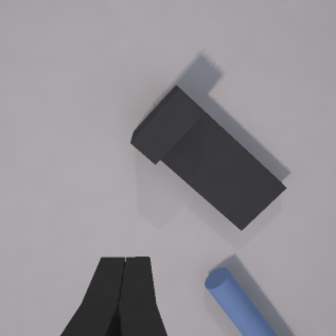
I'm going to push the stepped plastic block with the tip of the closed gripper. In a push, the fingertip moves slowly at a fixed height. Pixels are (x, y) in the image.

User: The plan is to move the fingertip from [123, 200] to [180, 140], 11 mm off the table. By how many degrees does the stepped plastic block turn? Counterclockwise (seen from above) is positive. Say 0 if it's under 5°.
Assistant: -24
